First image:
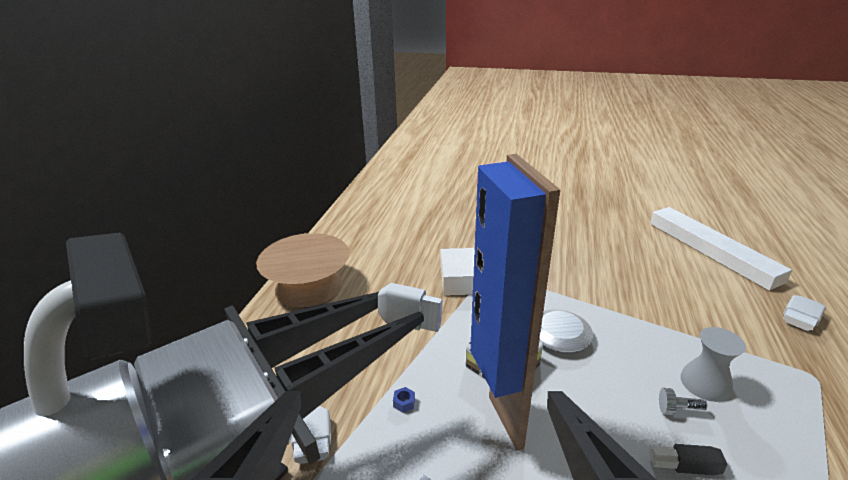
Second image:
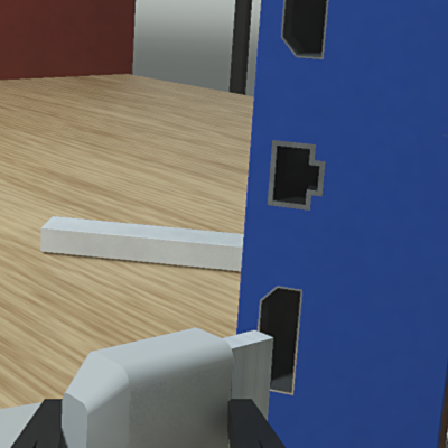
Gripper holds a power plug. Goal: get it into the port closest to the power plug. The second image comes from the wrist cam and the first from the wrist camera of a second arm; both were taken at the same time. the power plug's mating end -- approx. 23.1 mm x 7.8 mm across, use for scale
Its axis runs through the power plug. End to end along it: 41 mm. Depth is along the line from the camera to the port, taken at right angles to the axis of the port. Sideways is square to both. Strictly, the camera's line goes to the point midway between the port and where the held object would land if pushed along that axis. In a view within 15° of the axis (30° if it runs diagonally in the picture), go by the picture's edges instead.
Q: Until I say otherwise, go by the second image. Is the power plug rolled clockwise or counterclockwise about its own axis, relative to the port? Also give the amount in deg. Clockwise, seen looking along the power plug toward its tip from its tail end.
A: counterclockwise, 3 degrees
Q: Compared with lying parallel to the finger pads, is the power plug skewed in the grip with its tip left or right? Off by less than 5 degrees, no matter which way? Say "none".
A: right
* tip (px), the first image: [440, 314]
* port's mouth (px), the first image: [477, 306]
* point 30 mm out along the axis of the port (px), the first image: [433, 316]
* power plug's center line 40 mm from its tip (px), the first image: [381, 301]
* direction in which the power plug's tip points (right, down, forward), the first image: [0.96, 0.18, -0.23]
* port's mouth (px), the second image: [277, 339]
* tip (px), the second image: [254, 390]
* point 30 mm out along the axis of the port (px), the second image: [249, 402]
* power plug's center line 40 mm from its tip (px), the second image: [78, 445]
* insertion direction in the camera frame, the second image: [0.31, -0.17, 0.93]
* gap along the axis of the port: 25.0 mm
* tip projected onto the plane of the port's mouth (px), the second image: [277, 339]
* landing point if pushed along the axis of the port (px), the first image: [477, 306]
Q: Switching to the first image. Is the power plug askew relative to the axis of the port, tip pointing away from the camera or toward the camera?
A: toward
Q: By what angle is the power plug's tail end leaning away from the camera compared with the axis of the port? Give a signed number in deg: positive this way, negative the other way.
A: 24
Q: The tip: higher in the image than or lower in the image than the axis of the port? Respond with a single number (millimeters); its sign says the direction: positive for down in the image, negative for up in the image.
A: 0.0
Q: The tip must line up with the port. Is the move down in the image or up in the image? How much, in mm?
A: 0.0 mm
